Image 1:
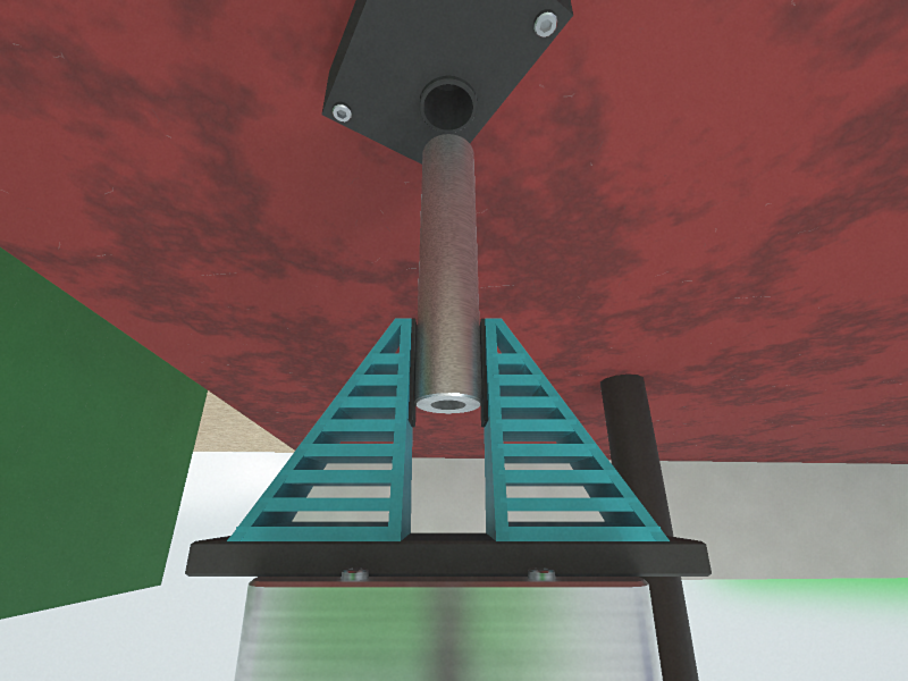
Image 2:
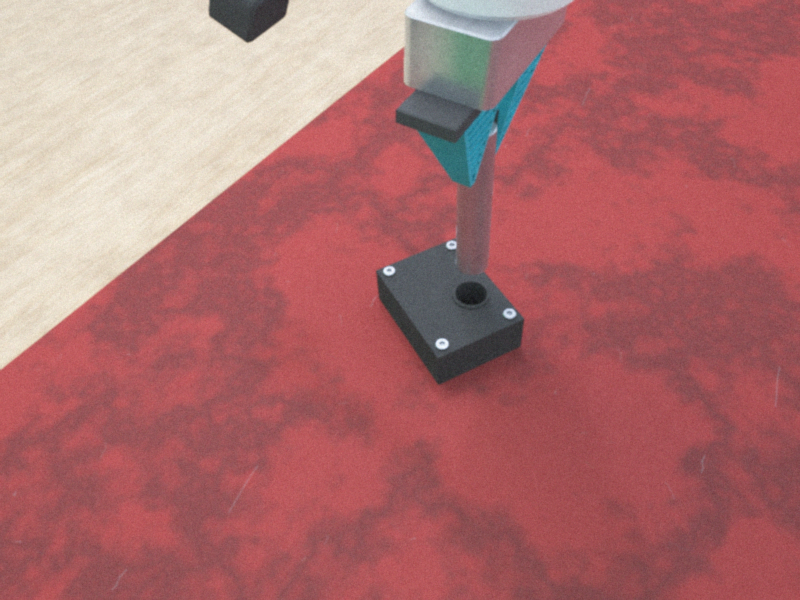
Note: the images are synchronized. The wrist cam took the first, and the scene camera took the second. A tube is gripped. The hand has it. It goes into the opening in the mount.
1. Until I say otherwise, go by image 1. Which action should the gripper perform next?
It's lined up and straight, so push it straight in.
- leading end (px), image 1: (448, 156)
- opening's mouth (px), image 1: (448, 108)
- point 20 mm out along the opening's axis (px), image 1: (448, 151)
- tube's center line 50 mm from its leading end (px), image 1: (448, 293)
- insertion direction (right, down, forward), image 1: [0.00, -0.92, 0.40]
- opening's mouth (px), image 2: (471, 293)
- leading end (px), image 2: (472, 263)
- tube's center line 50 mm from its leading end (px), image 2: (475, 184)
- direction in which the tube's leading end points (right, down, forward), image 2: [0.05, 0.67, 0.74]
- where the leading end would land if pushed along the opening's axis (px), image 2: (470, 293)
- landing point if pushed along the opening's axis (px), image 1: (448, 108)

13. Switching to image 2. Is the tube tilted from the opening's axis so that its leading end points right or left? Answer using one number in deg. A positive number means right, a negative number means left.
0
